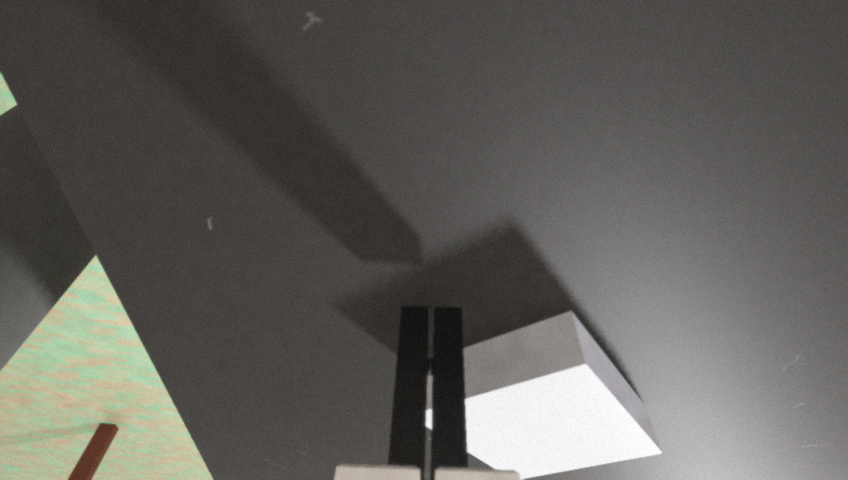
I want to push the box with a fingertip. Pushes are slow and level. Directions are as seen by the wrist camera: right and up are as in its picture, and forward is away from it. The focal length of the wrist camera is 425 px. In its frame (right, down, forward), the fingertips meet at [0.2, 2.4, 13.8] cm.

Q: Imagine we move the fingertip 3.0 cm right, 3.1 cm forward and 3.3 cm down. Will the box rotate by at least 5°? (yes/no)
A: no

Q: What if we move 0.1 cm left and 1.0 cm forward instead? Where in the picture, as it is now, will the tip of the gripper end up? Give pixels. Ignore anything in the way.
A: [427, 310]
